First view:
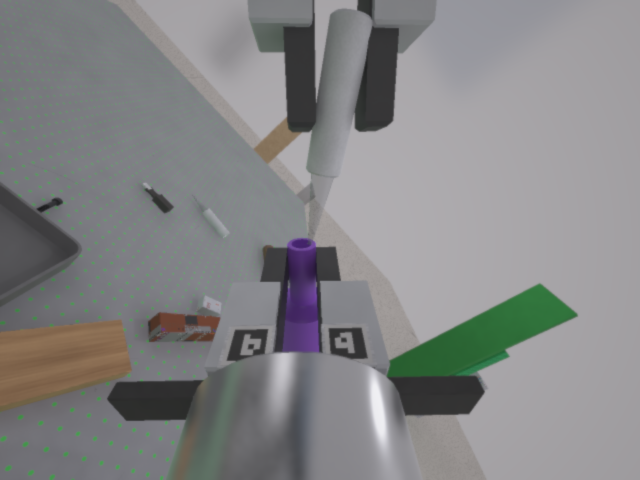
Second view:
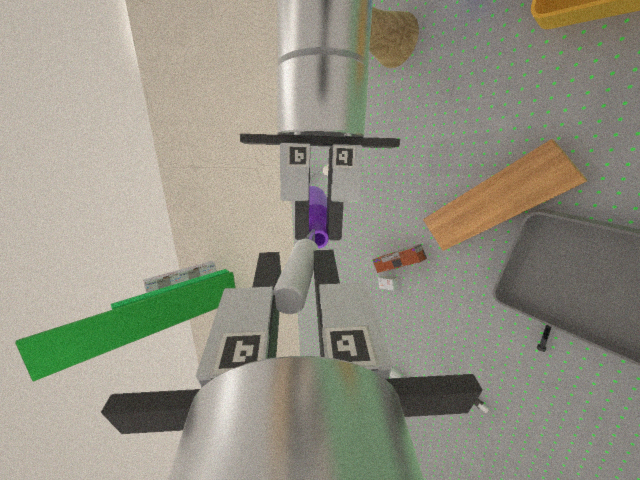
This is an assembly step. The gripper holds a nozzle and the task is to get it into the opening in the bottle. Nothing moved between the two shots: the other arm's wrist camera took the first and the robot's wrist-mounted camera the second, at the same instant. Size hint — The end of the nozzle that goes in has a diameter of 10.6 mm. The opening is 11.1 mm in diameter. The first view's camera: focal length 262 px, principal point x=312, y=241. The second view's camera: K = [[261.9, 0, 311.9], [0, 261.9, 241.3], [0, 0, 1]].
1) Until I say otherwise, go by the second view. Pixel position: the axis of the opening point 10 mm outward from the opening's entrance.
x=319, y=244

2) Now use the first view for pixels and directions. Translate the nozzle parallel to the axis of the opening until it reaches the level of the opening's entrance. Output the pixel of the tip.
x=309, y=252

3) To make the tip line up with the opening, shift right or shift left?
Left

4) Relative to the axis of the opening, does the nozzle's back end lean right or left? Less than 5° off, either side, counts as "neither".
Right

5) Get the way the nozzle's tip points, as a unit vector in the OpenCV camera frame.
[-0.17, 0.89, 0.43]

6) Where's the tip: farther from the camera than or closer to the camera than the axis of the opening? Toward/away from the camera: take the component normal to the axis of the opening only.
Closer

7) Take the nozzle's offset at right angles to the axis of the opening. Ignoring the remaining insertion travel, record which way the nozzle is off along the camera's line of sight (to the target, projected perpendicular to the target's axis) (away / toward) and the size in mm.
Toward, 10 mm

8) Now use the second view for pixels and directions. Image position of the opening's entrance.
x=318, y=239

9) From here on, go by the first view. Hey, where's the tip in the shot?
x=309, y=244

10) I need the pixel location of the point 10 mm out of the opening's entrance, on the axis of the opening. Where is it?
x=301, y=226

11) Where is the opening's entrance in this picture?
x=301, y=243

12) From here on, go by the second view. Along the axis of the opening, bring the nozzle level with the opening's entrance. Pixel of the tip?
x=313, y=227

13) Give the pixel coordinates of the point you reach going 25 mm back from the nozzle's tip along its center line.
x=308, y=243

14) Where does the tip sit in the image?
x=313, y=230
